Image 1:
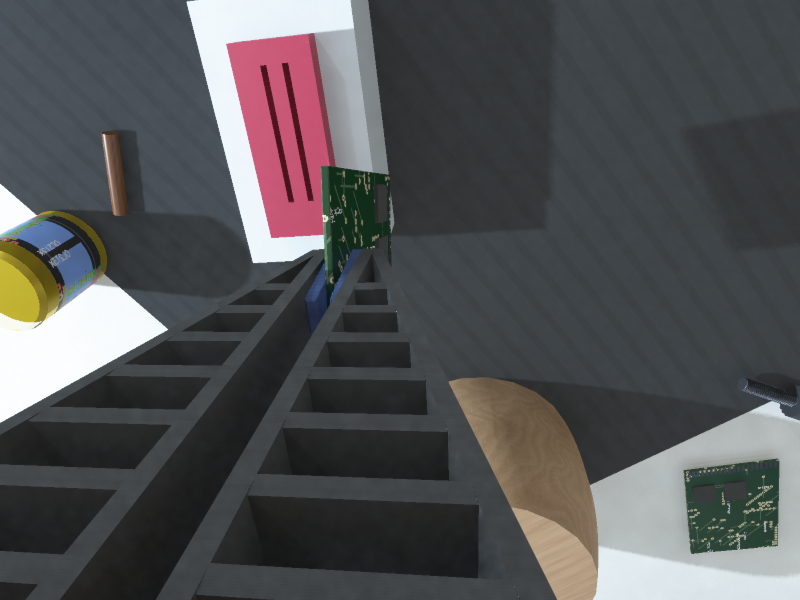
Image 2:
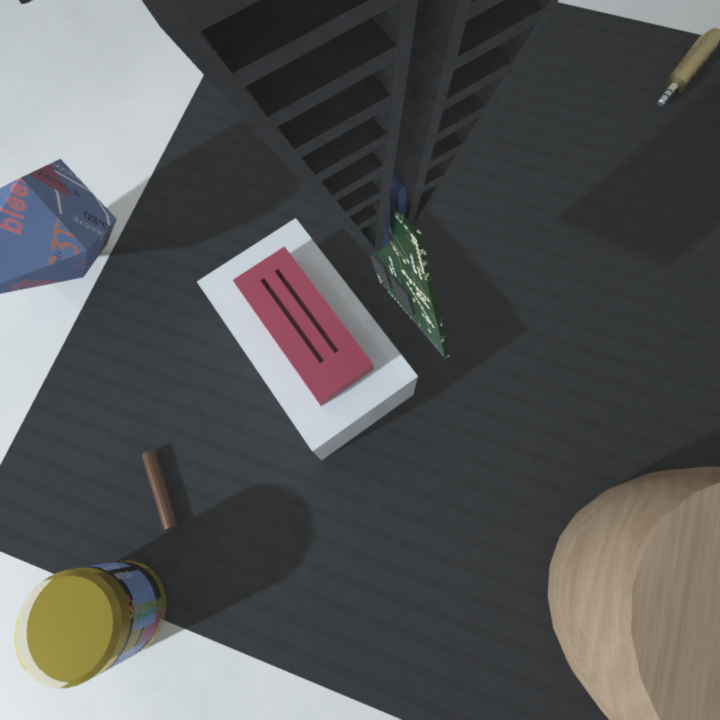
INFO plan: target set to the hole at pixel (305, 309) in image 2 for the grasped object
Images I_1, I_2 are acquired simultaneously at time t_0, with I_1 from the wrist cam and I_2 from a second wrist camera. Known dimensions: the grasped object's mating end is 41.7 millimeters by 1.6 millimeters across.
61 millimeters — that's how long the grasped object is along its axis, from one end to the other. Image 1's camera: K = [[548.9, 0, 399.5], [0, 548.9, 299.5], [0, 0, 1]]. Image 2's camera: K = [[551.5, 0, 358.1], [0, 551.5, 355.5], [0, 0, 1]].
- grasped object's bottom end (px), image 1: (388, 245)
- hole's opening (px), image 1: (298, 135)
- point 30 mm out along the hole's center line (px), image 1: (268, 160)
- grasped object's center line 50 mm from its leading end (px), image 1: (344, 267)
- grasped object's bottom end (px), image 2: (412, 317)
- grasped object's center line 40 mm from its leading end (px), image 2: (389, 242)
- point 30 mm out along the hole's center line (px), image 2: (293, 277)
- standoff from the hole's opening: 17.0 mm
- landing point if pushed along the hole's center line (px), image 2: (410, 332)
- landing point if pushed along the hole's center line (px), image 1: (394, 225)
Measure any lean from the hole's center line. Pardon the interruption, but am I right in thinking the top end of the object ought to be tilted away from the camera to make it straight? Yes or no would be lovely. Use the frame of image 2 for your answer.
No
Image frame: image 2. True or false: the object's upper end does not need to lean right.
false
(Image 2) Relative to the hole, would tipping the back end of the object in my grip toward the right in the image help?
Yes
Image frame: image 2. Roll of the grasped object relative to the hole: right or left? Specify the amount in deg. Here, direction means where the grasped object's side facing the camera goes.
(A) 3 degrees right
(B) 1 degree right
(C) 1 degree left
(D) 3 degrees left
D
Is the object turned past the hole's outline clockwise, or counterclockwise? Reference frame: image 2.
clockwise
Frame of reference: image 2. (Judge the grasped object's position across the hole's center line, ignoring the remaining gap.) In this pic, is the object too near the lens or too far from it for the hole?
Too near
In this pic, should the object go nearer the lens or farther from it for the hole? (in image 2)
Farther
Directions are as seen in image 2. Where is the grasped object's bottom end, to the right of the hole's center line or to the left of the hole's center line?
right
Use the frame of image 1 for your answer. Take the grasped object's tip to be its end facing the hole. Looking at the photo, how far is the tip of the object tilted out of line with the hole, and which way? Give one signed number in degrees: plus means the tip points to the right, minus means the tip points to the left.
4°
